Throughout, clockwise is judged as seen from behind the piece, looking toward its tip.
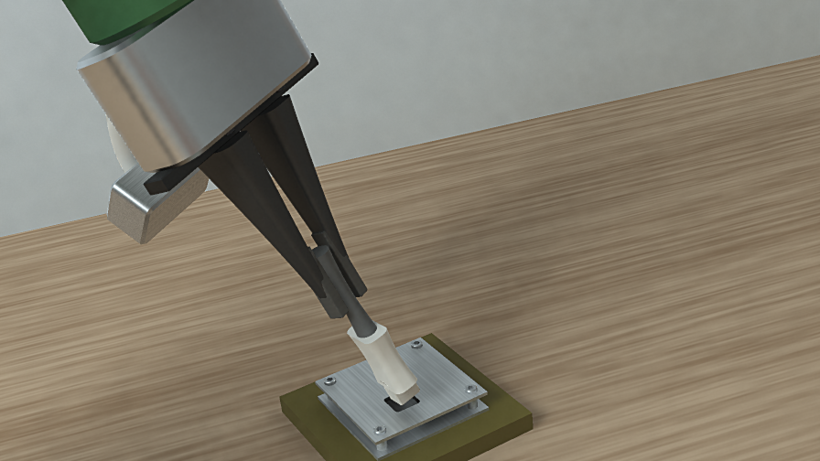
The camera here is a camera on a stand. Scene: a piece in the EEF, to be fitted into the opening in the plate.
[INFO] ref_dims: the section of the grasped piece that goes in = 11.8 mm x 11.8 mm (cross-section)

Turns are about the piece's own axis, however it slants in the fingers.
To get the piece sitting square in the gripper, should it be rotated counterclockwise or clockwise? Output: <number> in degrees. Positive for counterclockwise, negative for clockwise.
25
